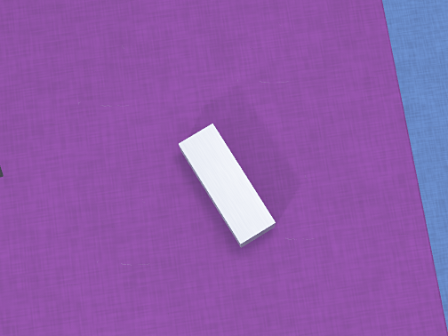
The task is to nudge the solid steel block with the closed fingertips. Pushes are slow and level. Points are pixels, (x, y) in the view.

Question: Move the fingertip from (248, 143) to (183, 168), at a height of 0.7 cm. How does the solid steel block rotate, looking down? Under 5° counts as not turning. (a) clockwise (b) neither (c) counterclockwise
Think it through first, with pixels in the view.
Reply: In the view, it goes mostly left.
The center of mass is at (226, 185).
The push's line passes above the center of mass.
Pushing left, above the center of mass, turns it counterclockwise.
Answer: c
